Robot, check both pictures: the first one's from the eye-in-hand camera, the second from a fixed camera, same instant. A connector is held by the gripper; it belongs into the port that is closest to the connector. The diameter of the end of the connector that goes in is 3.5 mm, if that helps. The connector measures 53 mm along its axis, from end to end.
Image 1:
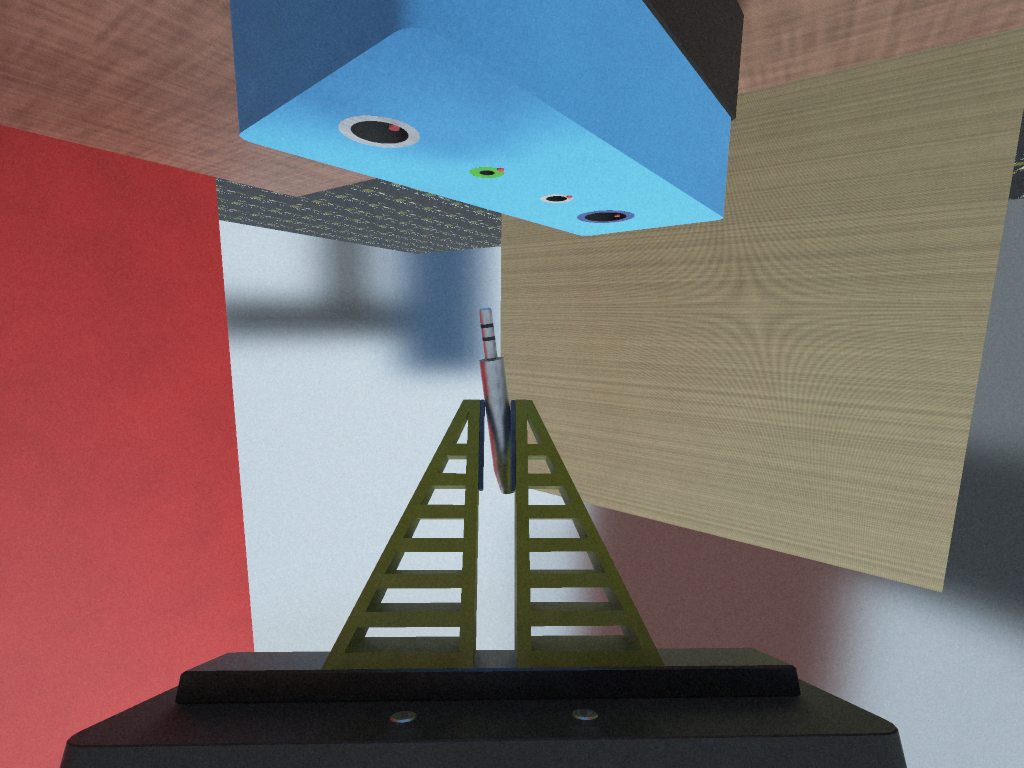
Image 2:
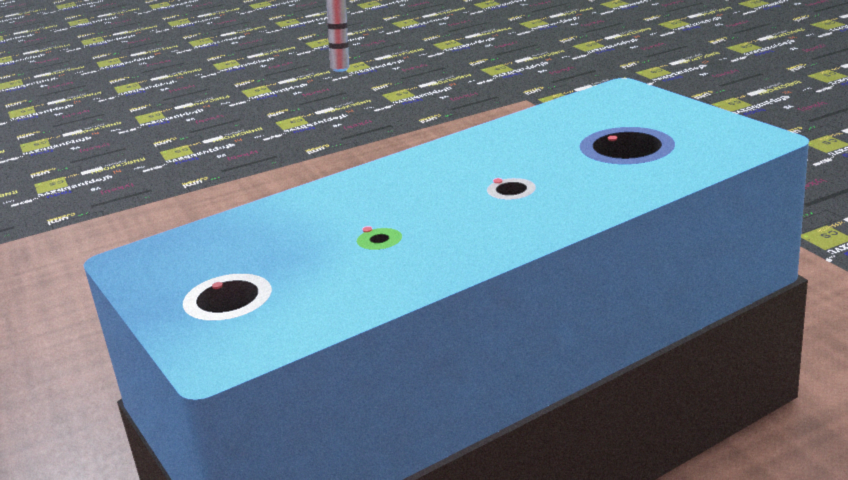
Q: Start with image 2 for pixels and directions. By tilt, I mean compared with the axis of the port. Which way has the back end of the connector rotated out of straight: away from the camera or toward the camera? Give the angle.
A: Away from the camera, 6°
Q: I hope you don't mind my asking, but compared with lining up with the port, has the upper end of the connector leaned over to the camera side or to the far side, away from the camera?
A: Far side
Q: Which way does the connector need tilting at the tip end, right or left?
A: Right
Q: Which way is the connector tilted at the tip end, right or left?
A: Left
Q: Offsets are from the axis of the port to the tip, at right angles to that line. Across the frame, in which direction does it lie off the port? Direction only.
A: left
